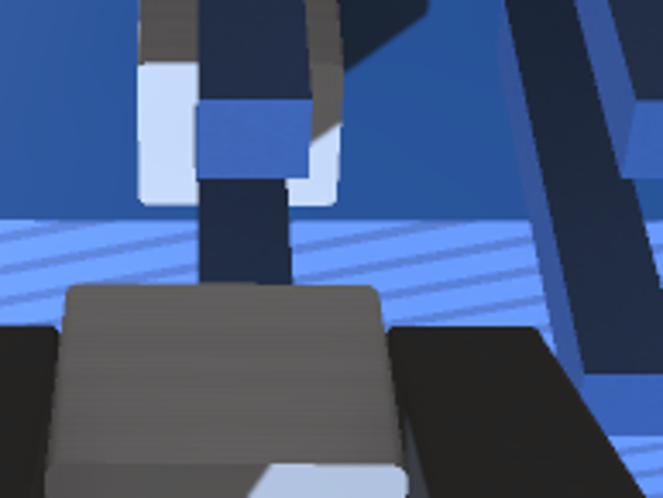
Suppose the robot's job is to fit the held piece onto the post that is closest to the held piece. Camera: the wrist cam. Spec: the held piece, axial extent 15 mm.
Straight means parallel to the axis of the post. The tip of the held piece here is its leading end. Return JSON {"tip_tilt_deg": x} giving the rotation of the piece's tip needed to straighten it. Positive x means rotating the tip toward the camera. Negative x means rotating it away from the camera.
{"tip_tilt_deg": 14.3}

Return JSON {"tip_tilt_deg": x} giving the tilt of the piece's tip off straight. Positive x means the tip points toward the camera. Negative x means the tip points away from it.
{"tip_tilt_deg": -14.3}

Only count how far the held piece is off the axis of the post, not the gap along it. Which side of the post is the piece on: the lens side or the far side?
the far side

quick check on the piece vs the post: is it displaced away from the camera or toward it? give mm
away from the camera, 1 mm

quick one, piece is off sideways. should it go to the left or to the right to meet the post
to the right

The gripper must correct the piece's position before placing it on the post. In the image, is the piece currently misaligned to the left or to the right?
To the left

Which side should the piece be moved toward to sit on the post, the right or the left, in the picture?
right
